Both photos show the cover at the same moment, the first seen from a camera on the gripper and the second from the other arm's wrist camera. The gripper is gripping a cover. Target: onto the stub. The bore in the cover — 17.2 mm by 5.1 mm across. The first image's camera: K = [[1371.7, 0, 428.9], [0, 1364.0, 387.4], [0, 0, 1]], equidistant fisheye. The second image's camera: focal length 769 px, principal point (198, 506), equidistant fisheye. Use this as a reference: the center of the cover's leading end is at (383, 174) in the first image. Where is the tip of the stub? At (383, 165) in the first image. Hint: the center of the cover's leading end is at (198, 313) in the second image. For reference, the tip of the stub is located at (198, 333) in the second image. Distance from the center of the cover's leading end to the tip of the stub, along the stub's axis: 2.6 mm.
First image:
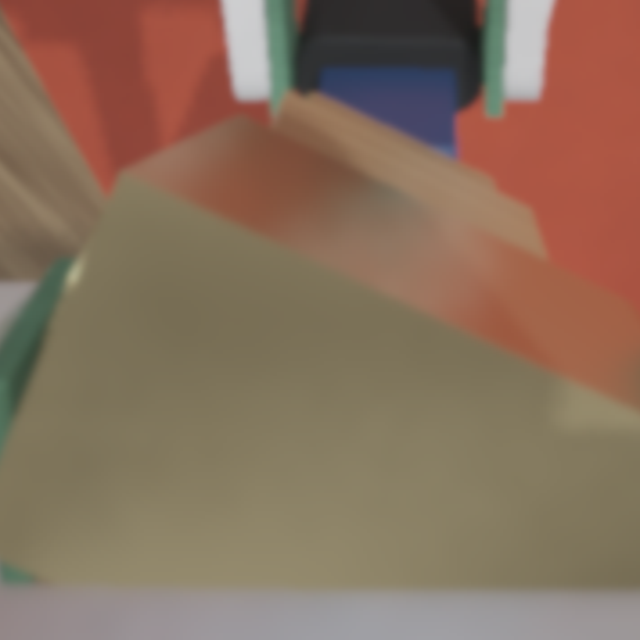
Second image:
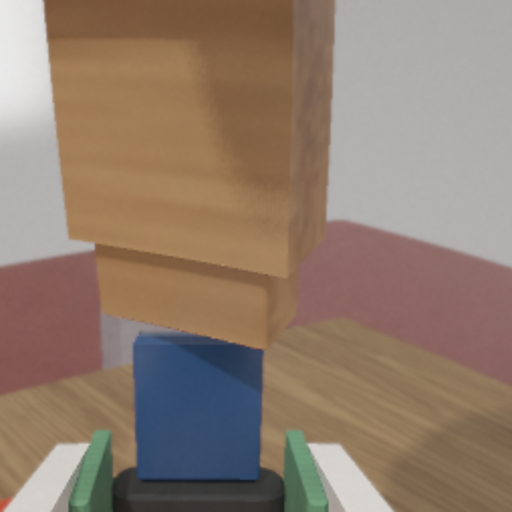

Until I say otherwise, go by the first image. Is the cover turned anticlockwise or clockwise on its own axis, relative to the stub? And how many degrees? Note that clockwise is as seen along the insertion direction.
clockwise, 26.0°
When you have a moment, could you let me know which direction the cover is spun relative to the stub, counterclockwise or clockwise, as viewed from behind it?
Clockwise
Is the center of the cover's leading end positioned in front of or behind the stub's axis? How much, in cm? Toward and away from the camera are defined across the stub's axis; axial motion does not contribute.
in front, 0.05 cm
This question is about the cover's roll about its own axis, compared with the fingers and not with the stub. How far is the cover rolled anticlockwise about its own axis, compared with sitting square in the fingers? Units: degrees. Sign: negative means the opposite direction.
-26.0
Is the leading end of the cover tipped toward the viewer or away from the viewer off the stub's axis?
away
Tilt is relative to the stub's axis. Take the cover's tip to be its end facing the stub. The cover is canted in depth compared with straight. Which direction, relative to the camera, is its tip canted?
Away from the camera
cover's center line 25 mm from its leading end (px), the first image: (382, 248)
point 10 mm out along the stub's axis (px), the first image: (381, 217)
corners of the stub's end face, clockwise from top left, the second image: (139, 331), (257, 331), (258, 336), (137, 335)
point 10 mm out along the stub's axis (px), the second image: (198, 252)
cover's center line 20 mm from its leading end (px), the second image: (192, 155)
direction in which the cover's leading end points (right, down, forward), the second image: [0.03, 0.73, 0.69]
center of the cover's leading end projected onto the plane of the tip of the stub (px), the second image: (198, 334)
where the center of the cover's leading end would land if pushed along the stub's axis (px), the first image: (384, 161)
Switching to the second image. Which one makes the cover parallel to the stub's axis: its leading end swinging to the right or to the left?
left
